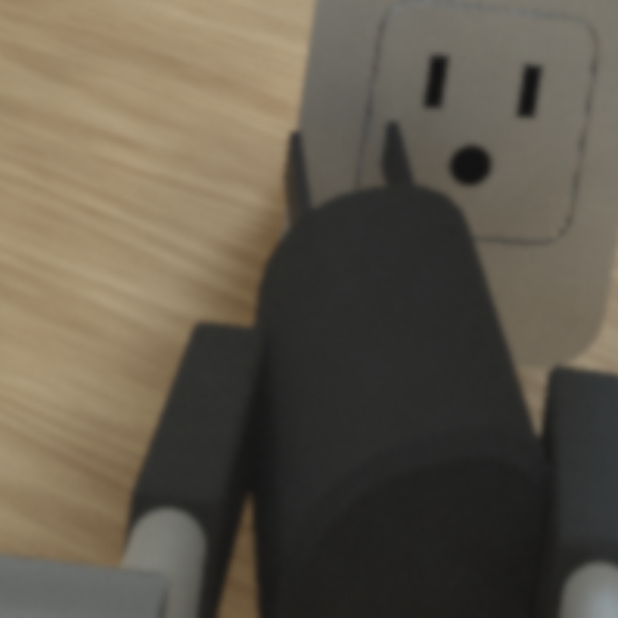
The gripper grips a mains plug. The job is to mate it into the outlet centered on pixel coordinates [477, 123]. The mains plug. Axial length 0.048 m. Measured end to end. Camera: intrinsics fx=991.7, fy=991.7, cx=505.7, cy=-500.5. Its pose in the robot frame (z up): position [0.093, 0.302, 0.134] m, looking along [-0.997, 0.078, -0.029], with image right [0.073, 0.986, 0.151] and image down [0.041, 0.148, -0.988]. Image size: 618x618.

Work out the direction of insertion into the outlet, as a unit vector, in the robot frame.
[-1.00, 0.00, 0.00]

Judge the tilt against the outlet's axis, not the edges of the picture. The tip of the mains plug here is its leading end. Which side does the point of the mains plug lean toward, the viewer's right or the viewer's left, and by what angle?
The viewer's left, 13.9°

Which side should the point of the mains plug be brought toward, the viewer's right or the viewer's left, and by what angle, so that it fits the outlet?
The viewer's right, 13.9°

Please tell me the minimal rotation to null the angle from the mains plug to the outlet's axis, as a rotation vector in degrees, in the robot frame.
[0, -4, -14]

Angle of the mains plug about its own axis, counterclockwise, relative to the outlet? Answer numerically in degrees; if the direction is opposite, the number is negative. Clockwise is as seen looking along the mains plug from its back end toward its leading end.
1.2

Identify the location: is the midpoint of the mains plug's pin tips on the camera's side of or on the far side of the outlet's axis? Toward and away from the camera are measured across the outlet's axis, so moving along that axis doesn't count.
far side

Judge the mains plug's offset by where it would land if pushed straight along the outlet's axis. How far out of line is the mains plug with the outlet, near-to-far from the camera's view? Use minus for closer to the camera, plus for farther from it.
+5.9 mm

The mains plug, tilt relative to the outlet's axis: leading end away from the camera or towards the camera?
towards

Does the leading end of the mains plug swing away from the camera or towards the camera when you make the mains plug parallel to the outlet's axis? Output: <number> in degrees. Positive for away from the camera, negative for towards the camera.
5.4

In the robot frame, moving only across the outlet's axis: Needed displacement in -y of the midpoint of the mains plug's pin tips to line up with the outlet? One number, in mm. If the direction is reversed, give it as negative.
-17.6

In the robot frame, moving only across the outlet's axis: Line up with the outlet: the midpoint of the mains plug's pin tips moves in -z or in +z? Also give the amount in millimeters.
+z, 7.9 mm
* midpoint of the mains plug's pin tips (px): x=335, y=181
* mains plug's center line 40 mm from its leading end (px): x=397, y=521
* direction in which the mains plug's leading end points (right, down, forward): [-0.31, -0.14, 0.94]
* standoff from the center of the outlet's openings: 2.6 mm
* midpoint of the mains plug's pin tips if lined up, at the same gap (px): x=478, y=136
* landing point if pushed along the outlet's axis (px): x=337, y=167
